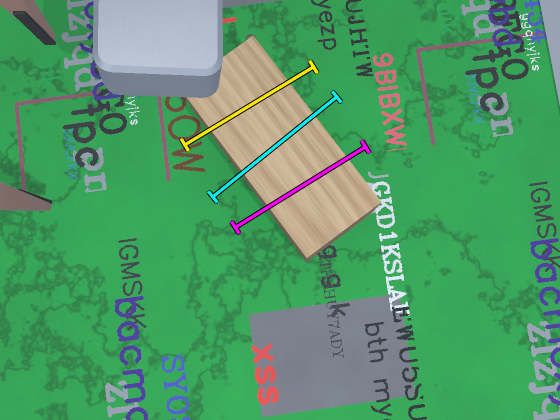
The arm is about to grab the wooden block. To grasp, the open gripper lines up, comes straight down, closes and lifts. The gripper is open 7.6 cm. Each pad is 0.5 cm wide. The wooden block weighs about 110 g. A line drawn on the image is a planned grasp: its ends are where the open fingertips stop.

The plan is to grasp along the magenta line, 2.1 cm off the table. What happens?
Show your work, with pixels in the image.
Open fingertips: (235, 227) and (365, 146)
Way in: clear.
The fingers overlap it by 2.3 cm from their tips.
Width at the pads: 4.2 cm
Once gripped, the pads press on it head-on.
Weight: about 110 g
Center of mass: (281, 154), 1.9 cm horizontally from the middle of where it's gripped
The pads can hold that.
Answer: It's held firmly, and lifts cleanly.
